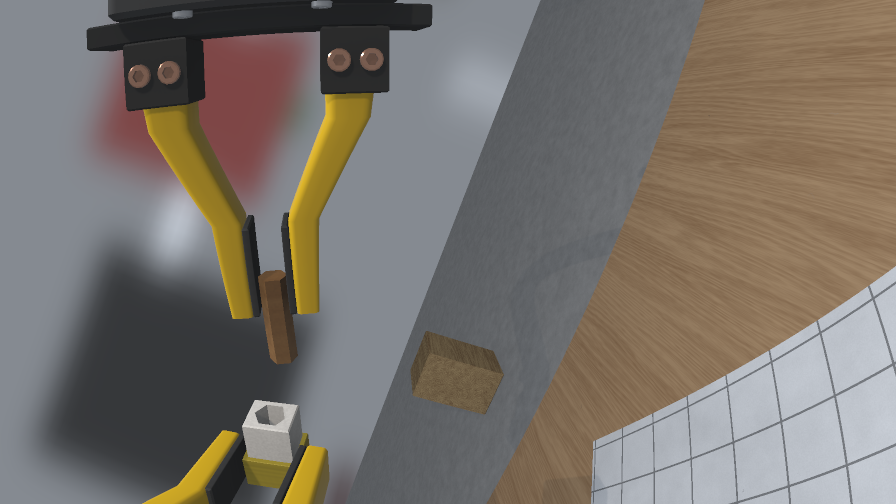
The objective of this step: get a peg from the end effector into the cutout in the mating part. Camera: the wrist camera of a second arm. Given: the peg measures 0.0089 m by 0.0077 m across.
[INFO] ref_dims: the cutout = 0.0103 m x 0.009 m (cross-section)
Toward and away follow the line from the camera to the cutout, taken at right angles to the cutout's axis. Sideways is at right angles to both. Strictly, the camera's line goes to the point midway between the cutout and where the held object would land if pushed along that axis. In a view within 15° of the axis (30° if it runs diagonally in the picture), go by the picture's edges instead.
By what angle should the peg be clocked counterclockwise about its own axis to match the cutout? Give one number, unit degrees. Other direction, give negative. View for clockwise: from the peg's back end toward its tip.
-15.6
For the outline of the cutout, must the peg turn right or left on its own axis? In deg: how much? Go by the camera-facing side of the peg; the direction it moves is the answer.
15.6° left
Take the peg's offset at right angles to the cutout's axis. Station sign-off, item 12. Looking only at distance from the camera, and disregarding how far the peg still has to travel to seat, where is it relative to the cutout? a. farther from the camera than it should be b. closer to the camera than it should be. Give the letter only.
a
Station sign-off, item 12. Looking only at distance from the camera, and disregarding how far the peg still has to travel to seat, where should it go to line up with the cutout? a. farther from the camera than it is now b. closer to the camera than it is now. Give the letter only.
b
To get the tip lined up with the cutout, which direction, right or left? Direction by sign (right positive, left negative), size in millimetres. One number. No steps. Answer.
-6.2
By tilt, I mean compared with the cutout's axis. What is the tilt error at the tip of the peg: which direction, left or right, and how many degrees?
Right, 3.0°
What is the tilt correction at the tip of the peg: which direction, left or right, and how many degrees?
Left, 3.0°
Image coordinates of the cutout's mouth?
[270, 414]
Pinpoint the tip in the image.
[284, 357]
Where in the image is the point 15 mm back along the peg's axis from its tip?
[277, 315]
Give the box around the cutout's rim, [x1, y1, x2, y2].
[255, 405, 286, 425]
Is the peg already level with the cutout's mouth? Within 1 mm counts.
No
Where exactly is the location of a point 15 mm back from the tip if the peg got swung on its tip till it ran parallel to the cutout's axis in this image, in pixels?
[280, 315]
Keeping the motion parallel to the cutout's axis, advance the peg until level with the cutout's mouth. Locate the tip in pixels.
[286, 381]
